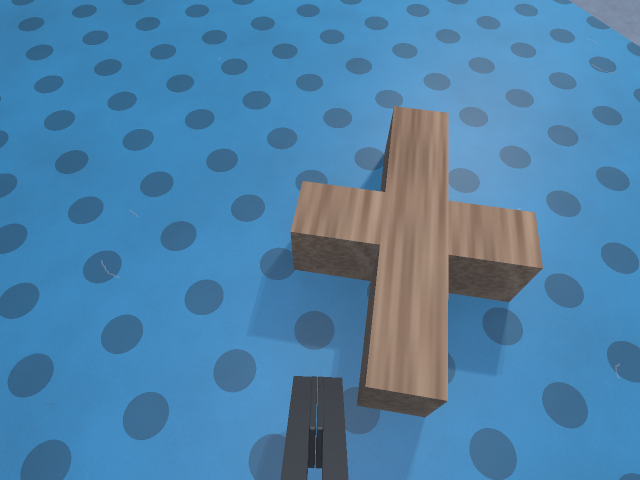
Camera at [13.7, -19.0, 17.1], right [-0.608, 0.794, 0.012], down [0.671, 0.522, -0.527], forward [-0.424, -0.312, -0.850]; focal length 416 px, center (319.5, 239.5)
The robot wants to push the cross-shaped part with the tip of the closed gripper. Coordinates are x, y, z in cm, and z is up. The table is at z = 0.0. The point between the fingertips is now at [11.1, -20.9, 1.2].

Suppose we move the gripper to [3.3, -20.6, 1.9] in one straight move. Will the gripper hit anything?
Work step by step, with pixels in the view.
Path of the gripper's tip: [317, 393] to [434, 245]
Height above the table: 1.2 cm to 1.9 cm
After 1.2 cm, a finger hits the cross-shaped part at [360, 399].
Answer: Yes.

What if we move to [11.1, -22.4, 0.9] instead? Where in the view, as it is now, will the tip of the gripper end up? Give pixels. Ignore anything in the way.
[285, 369]

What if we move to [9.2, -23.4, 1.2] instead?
[295, 314]

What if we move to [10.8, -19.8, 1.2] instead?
[347, 406]

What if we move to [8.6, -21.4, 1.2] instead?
[346, 333]

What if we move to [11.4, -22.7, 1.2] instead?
[275, 368]

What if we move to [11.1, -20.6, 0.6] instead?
[324, 402]
